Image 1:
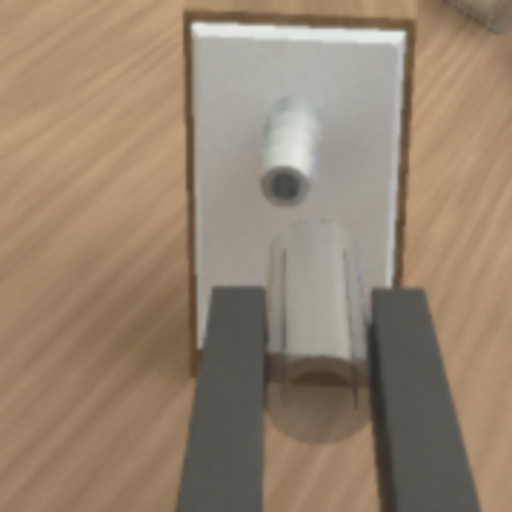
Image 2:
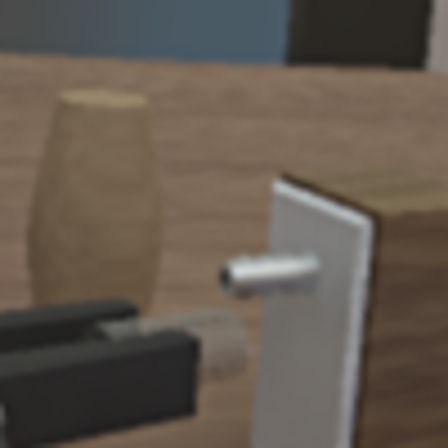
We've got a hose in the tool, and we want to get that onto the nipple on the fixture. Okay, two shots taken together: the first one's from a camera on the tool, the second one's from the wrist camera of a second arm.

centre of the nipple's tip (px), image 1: (285, 186)
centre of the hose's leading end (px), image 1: (314, 259)
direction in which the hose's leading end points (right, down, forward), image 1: [0.00, -0.40, 0.92]
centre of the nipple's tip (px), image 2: (225, 280)
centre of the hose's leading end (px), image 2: (229, 342)
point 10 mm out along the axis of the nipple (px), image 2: (172, 285)
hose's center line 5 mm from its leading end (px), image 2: (204, 346)
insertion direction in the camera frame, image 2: [0.86, -0.07, 0.51]
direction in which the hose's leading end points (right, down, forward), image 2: [0.82, -0.09, 0.57]
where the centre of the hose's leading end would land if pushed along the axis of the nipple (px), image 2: (232, 342)
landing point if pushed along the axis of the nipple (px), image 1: (314, 256)
